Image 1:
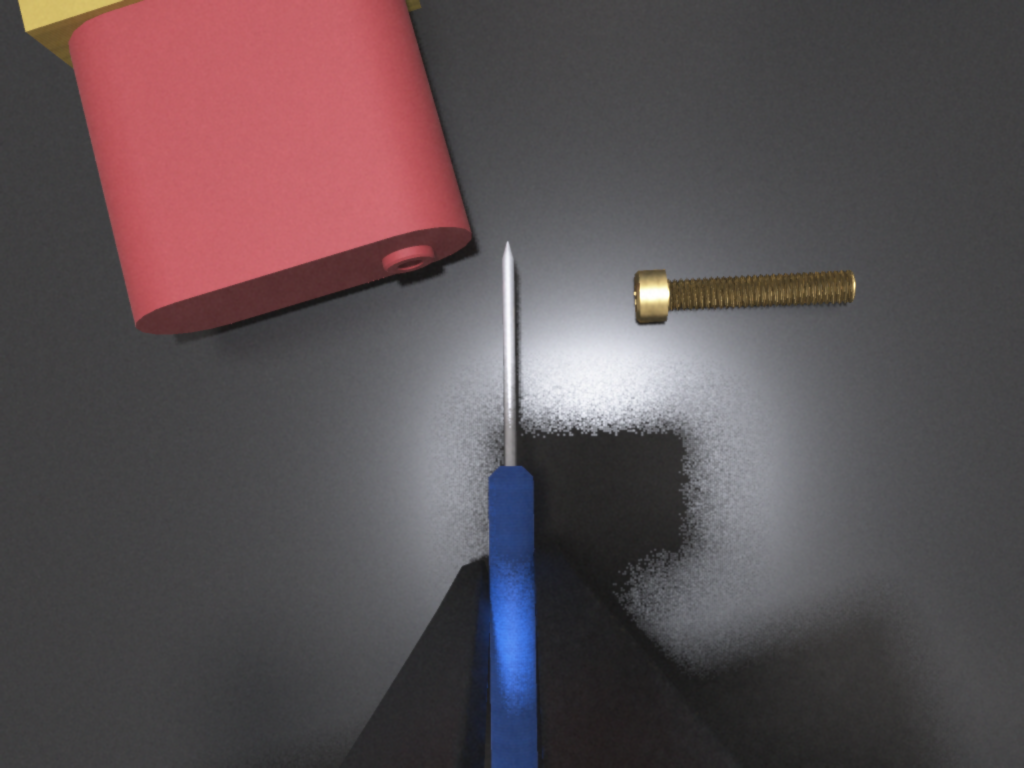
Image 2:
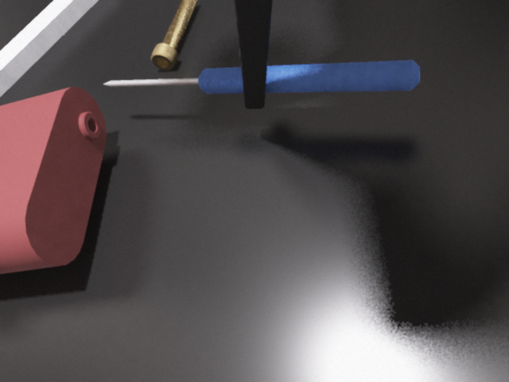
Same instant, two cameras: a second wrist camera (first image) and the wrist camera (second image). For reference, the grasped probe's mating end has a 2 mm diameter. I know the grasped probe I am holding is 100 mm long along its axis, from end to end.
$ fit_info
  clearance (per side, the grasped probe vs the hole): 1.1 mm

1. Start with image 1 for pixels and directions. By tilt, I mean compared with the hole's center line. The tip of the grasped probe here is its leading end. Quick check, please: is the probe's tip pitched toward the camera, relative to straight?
Yes
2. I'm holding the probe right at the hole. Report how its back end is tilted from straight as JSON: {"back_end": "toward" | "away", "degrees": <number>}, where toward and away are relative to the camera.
{"back_end": "away", "degrees": 2}
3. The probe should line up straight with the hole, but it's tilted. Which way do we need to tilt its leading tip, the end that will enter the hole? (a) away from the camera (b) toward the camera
a
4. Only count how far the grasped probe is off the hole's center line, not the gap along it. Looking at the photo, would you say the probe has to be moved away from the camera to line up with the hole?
Yes
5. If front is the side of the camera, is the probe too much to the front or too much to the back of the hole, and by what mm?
Too much to the front, 2.1 mm.
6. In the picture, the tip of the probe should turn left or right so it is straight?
left
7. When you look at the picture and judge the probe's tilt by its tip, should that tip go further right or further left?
The tip should go further left.
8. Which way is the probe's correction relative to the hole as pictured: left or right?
Left
